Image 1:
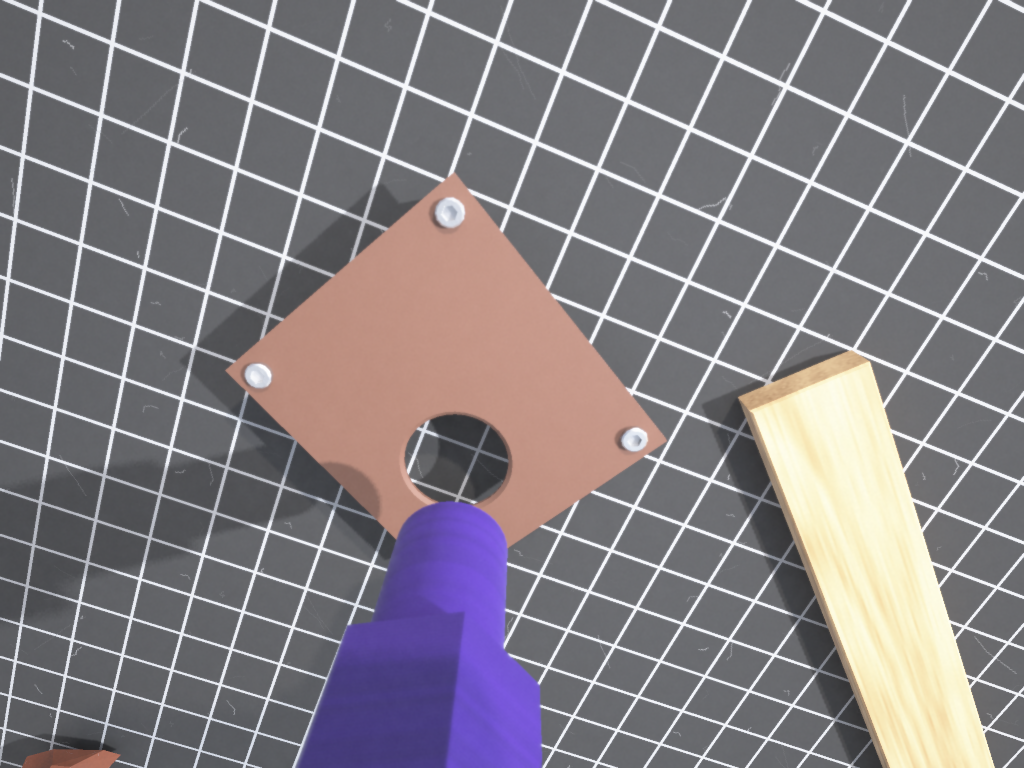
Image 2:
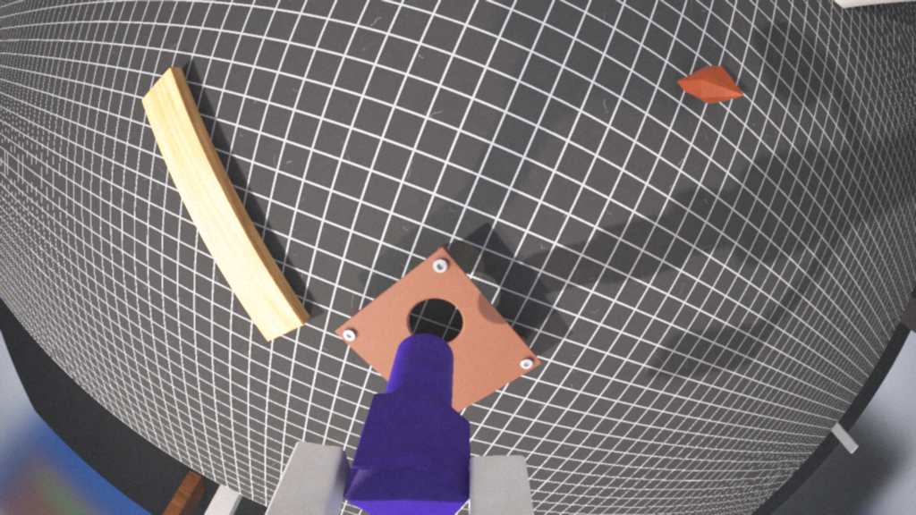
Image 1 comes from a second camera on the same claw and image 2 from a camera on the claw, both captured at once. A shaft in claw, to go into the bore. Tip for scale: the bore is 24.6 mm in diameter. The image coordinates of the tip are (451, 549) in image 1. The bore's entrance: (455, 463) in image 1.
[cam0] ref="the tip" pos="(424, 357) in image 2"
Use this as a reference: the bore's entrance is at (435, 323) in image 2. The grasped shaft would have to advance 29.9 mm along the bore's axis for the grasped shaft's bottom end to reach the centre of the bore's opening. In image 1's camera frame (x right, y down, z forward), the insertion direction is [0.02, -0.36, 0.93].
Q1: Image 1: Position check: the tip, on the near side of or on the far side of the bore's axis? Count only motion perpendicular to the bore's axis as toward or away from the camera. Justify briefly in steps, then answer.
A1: Image 1: tip at (451, 549), bore at (455, 463)
Image 2: tip at (424, 357), bore at (435, 323)
Let g be the gap along the axis, d the offset away from image 1's camera, and s the offset to the right in image 1
s ≈ 2.5 mm
In image 1 it looks 16.3 mm out along the axis: 0.48 g + 0.88 d - 0.01 s = 16.3
In image 2 it looks 13.2 mm out along the axis: 0.51 g - 0.86 d - 0.04 s = 13.2
Solving: g = 29.9 mm, d = 2.3 mm
Answer: far side

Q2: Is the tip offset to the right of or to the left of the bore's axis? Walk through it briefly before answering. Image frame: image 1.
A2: Tip at (451, 549), bore at (455, 463)
Gap along the axis ≈ 29.9 mm
Pushed straight in, it lands at (464, 474)
Its miss has a component of 10.5 px right
Scale that way ≈ 4.26 px/mm
Offset = 10.5 / 4.26 = 2.5 mm
Answer: right

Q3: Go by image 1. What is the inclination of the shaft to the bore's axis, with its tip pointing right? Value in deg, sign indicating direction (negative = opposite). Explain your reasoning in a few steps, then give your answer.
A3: Tip at (451, 549)
30 mm back along its center line: (431, 669)
If it were straight, that would be at (431, 669)
The difference has a component of 0.0 px right
At about 6.7 px/mm, that's 0.0 / 6.7 = 0.0 mm
Its tail end leans asin(0.0 / 30) = 0° that way
Answer: 0
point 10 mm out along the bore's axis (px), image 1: (451, 485)
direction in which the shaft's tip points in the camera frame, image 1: [0.02, -0.36, 0.93]
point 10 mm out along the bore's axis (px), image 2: (434, 335)
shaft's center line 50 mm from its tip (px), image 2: (408, 466)
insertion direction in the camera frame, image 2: [0.01, -0.35, 0.94]
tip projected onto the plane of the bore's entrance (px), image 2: (431, 318)

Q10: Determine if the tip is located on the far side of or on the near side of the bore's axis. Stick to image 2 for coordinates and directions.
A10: near side

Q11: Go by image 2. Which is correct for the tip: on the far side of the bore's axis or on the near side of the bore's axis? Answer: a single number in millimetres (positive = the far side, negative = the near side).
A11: -2.5
